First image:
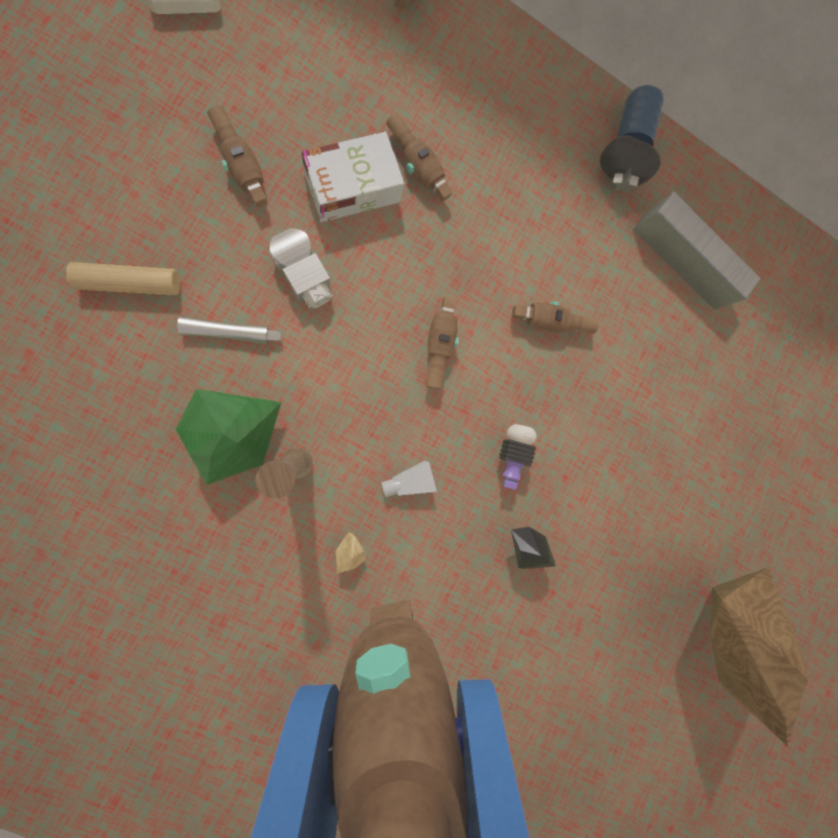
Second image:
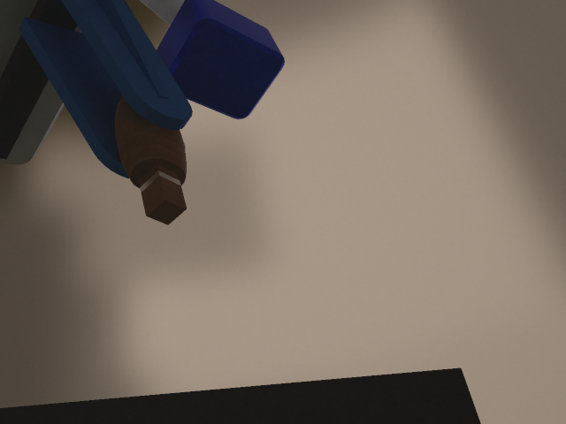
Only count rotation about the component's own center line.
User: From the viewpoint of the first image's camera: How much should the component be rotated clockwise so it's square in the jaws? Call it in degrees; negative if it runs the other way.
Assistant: 9.9
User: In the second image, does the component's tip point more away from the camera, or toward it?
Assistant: Toward
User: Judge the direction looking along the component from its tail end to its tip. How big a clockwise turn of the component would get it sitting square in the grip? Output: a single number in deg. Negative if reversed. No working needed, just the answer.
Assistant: 9.9
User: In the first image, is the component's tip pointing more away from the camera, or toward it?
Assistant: Away
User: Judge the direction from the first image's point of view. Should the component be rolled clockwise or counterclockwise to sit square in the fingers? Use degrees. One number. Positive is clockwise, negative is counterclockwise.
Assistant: 9.9
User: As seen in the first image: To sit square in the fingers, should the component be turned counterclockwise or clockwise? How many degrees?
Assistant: Clockwise, 9.9°
